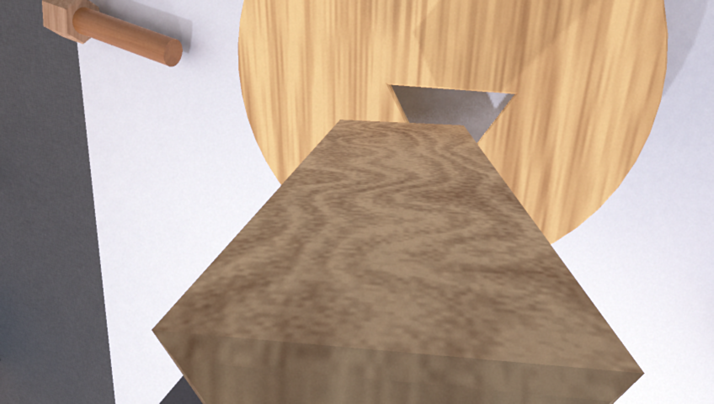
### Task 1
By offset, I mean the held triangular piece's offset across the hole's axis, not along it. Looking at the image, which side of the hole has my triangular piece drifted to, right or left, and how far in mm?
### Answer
Left, 5.6 mm

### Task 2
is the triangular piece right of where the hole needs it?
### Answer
no

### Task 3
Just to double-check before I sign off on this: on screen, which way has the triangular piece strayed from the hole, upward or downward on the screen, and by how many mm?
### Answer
Downward, 2.1 mm

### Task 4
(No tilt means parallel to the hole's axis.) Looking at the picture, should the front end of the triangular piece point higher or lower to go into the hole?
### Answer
higher

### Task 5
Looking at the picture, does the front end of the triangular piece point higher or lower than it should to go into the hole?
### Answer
lower

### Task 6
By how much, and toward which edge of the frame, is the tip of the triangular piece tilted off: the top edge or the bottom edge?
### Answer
6° toward the bottom edge

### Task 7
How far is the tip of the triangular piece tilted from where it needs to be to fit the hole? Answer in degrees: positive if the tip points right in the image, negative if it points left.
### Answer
-15°

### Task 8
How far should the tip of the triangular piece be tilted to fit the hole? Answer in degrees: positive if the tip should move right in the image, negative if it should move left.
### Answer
+15°

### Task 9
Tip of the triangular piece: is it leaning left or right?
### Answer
Left.
